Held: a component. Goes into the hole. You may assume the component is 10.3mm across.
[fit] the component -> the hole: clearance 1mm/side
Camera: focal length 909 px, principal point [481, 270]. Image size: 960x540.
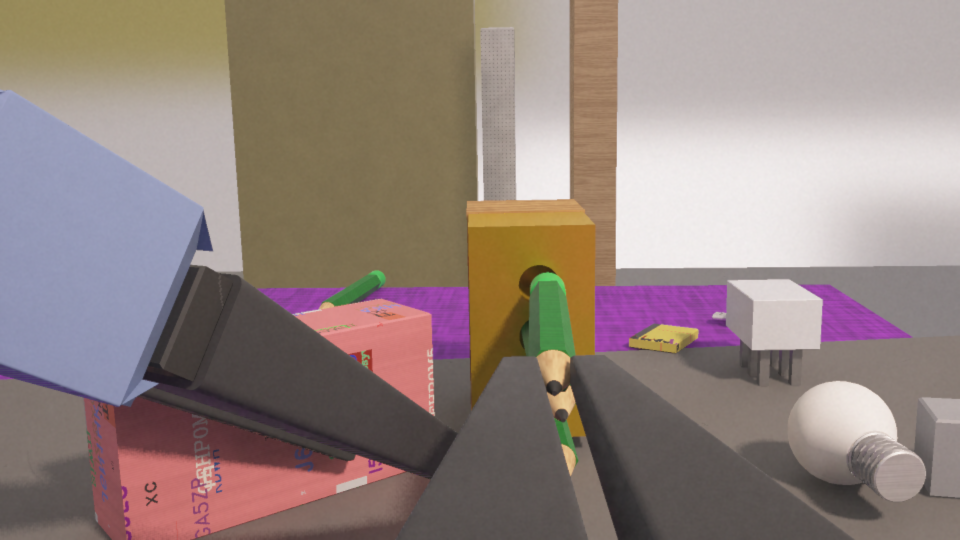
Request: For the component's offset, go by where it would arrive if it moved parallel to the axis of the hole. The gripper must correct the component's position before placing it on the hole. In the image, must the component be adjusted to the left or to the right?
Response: To the left
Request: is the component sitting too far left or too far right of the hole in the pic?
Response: too far right
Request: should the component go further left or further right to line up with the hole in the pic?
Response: further left
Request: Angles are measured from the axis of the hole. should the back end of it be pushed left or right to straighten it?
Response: right
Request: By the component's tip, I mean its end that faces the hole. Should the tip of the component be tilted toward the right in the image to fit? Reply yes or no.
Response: no
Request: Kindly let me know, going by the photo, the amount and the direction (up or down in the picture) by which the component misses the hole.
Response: Down, 1 mm
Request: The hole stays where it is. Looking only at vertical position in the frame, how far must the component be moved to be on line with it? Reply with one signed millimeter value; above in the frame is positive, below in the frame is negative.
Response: +1 mm
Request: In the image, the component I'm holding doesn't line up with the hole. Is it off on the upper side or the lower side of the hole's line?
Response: lower
